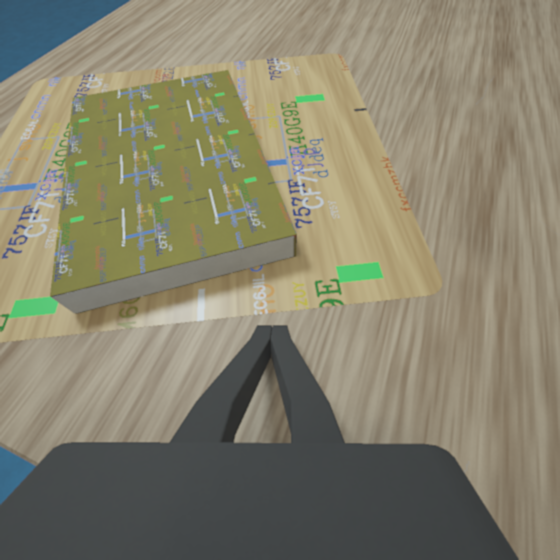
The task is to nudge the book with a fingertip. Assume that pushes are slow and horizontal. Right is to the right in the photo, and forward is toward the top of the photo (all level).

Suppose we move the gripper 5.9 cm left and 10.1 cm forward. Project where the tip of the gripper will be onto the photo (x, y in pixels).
(194, 205)

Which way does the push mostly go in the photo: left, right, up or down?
up

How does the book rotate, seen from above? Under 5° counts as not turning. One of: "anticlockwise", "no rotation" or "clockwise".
no rotation
